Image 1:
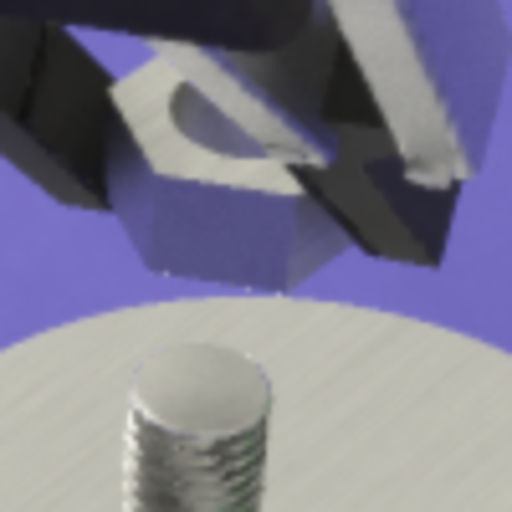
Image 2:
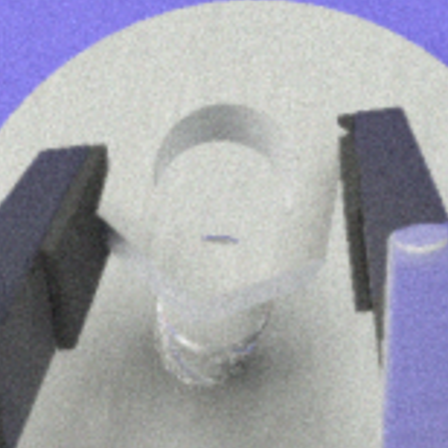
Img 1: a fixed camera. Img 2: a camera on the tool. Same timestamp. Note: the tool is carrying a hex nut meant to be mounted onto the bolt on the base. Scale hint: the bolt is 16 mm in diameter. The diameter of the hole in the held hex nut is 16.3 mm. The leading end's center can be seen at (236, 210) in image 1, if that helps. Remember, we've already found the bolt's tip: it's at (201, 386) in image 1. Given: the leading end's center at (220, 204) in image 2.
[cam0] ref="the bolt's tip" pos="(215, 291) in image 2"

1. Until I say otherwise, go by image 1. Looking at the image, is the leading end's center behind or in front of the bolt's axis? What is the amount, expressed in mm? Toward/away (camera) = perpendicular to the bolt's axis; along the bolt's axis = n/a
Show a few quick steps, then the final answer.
Leading end at (236, 210), bolt at (201, 386)
Gap along the axis ≈ 20.2 mm
Pushed straight on, it lands at (223, 352)
Its miss has a component of 36.0 px away from the viewer
Scale that way ≈ 6.01 px/mm
Offset = 36.0 / 6.01 = 6.0 mm
So: behind, 6.0 mm
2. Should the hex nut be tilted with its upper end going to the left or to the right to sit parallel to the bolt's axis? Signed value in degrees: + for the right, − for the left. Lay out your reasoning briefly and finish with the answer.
Leading end at (236, 210)
10 mm back along its center line: (243, 137)
If it were straight, that would be at (242, 138)
The difference has a component of 0.2 px to the right
At about 9.42 px/mm, that's 0.2 / 9.42 = 0.0 mm
Its upper end leans asin(0.0 / 10) = 0° that way
So: 0
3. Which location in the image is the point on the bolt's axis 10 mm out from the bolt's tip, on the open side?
(207, 317)
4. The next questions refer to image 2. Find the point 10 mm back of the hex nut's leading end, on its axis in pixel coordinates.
(224, 180)
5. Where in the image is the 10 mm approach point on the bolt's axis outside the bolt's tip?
(219, 275)
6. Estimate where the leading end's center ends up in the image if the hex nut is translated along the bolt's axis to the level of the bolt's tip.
(212, 244)
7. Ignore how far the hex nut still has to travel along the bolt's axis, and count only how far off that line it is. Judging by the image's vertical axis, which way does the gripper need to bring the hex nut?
Down
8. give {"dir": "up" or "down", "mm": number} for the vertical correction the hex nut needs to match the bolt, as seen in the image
{"dir": "down", "mm": 6.3}
